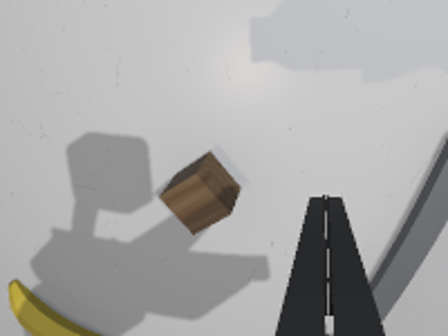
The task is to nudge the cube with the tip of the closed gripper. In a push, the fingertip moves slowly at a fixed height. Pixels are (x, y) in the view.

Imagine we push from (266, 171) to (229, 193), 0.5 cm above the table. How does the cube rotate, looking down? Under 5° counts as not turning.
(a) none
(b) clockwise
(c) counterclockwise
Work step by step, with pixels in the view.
In the view, it goes mostly left.
The center of mass is at (201, 192). Projected to the push's height, it's at (205, 185).
The push's line passes below the center of mass.
Pushing left, below the center of mass, turns it clockwise.
Answer: b
